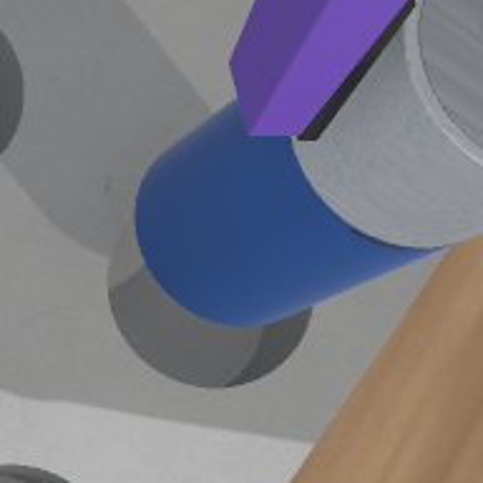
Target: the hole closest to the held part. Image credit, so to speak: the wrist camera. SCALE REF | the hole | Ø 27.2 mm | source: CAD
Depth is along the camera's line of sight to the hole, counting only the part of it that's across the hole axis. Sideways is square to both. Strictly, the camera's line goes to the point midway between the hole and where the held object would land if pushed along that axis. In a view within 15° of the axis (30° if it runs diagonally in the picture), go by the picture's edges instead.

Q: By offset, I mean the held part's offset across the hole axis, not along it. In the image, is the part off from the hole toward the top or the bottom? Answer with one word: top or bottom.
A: top

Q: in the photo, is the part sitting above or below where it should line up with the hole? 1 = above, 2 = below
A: 1

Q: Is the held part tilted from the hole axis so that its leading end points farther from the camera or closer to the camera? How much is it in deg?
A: 7 deg closer

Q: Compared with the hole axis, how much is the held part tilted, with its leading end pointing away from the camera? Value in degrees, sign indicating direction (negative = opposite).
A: -7

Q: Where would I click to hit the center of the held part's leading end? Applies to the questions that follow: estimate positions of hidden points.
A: (231, 228)

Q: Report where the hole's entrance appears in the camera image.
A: (210, 286)

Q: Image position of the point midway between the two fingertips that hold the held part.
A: (438, 107)

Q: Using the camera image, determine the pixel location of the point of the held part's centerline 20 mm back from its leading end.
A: (331, 171)

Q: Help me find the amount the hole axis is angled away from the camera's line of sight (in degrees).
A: 27

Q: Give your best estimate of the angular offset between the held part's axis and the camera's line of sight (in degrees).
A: 36

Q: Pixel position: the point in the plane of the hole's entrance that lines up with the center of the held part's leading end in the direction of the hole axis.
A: (204, 243)

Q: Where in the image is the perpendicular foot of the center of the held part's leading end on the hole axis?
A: (237, 273)

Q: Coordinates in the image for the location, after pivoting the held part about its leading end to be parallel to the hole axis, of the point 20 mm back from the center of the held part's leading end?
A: (313, 182)
